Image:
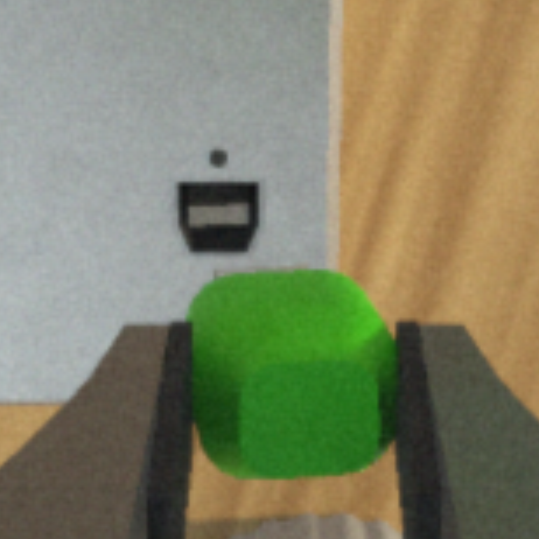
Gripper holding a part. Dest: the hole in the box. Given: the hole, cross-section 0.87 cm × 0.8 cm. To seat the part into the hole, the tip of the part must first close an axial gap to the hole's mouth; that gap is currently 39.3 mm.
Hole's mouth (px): [218, 217]
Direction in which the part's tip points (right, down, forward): [-0.13, -0.08, 0.99]
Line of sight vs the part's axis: 16°

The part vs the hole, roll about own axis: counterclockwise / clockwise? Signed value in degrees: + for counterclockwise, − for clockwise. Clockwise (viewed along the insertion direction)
1

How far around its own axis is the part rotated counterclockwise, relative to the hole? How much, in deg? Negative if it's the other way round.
1
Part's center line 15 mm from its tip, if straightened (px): [264, 388]
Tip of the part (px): [261, 307]

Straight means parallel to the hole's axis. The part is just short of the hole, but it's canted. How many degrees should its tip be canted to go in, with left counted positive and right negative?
-6°

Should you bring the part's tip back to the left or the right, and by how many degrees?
The right, 6°

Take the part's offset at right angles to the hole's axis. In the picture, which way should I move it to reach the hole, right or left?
left

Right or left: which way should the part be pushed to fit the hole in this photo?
It should be pushed to the left.

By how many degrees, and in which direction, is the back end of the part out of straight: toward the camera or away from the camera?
9°, toward the camera

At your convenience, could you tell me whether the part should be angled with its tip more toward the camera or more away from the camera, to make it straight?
Toward

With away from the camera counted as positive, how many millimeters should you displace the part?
7 mm
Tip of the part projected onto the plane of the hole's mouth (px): [255, 154]
